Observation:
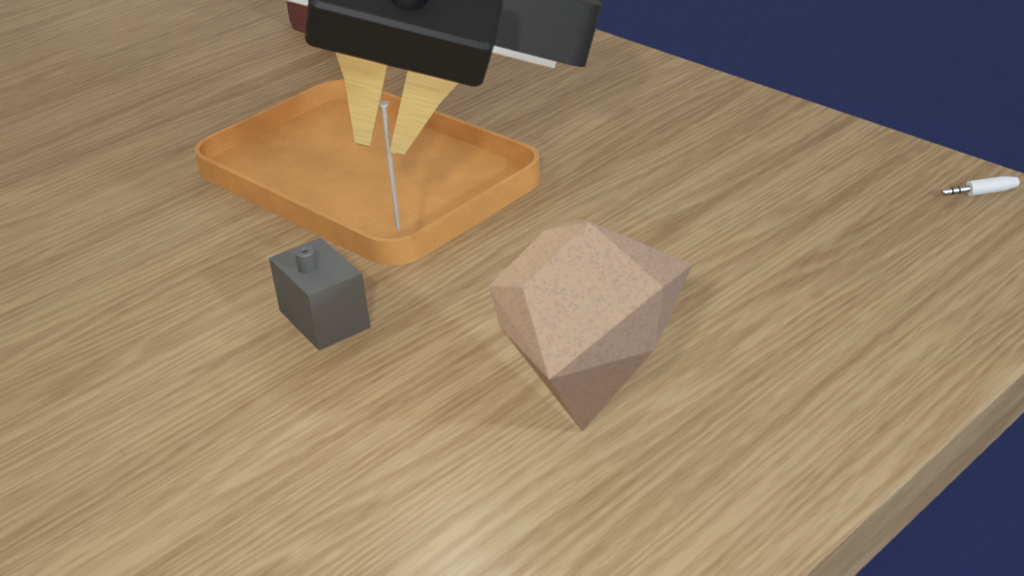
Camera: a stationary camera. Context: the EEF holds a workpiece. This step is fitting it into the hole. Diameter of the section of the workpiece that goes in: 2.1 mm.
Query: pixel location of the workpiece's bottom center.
(398, 232)
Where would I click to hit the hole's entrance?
(304, 250)
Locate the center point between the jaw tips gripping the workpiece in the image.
(380, 147)
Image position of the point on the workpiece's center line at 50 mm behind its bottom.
(385, 123)
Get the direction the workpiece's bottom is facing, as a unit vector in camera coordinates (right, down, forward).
[0.06, 0.88, 0.47]
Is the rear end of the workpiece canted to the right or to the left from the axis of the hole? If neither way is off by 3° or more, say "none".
none
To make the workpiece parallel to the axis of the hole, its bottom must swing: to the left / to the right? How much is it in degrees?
right, 1°
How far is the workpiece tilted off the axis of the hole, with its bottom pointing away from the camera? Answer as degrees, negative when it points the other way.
-6
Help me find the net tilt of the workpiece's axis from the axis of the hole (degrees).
6°
